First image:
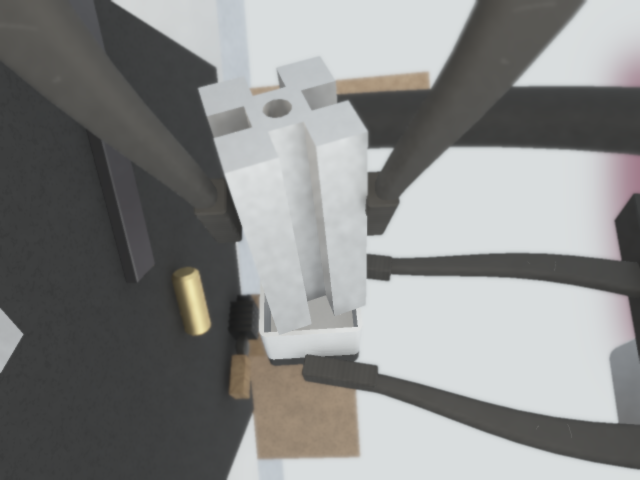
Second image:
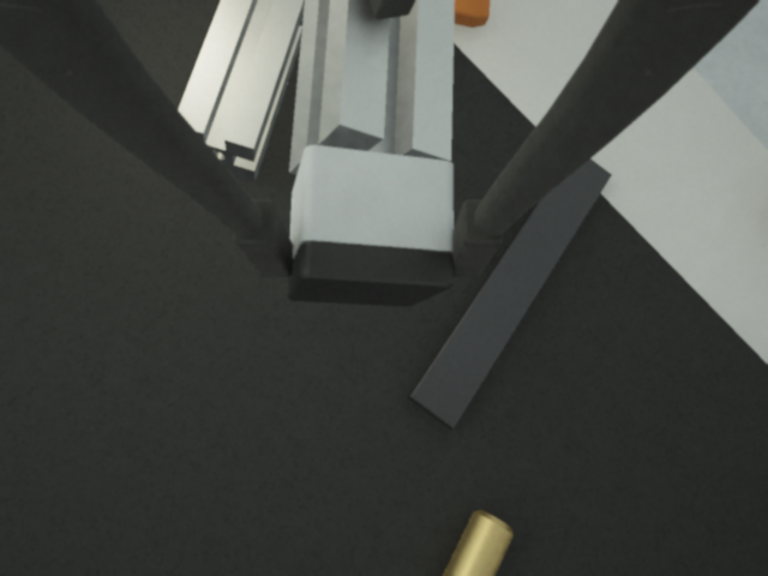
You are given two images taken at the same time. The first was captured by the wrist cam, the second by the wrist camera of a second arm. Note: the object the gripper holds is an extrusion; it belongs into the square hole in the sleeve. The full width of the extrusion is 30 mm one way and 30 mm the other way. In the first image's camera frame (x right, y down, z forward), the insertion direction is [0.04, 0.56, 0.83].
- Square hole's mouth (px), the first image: (308,288)
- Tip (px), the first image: (308,283)
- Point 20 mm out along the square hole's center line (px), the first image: (305,257)
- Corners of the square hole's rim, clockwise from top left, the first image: (265,253), (349,248), (357,326), (263,332)
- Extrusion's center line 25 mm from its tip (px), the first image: (300,239)
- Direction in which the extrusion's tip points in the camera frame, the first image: [0.08, 0.59, 0.80]
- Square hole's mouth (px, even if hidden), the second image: (366,180)
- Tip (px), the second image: (366,167)
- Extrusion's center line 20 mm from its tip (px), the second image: (371,95)
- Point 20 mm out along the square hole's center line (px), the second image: (368,106)
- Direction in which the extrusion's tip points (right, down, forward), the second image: [-0.05, 0.97, -0.22]
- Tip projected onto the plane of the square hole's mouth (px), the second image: (366,180)
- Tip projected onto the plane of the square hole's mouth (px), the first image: (309,288)

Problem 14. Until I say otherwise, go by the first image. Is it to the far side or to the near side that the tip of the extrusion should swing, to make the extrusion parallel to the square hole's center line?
Far side

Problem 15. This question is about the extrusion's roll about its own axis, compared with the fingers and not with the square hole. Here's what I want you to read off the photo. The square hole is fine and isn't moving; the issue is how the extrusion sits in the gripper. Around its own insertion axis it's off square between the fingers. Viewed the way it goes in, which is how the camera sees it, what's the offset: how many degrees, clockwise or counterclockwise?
16 degrees counterclockwise

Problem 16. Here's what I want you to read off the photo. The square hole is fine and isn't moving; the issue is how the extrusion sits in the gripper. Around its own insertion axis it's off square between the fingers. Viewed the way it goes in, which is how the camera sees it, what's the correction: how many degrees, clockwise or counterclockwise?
16 degrees clockwise

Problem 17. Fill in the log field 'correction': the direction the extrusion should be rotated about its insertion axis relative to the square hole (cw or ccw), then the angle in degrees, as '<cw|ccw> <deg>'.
cw 16

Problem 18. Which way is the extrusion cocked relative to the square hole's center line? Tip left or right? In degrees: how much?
2° right

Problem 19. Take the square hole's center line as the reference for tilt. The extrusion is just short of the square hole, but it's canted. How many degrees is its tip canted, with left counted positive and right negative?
-2°

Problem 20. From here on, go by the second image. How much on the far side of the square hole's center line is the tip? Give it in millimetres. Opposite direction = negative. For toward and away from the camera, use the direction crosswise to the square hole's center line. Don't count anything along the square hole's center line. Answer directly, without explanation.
0
